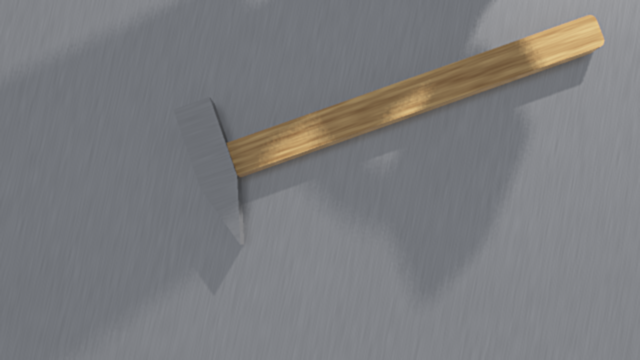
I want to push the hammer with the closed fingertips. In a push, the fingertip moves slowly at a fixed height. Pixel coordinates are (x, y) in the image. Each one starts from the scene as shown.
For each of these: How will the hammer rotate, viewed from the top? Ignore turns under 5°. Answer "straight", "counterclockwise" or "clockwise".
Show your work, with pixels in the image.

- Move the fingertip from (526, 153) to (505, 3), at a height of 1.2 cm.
Center of mass: (243, 151)
Looking along the push, its line passes 15.3 cm right of the center of mass.
Pushing on the right turns it counterclockwise.
Answer: counterclockwise

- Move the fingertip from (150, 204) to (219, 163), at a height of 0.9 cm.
Center of mass: (243, 151)
Looking along the push, its line passes 0.2 cm left of the center of mass.
That leaves almost no lever to turn it.
Answer: straight

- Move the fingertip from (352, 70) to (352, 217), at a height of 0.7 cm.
Center of mass: (243, 151)
Looking along the push, its line passes 6.0 cm left of the center of mass.
Pushing on the left turns it clockwise.
Answer: clockwise
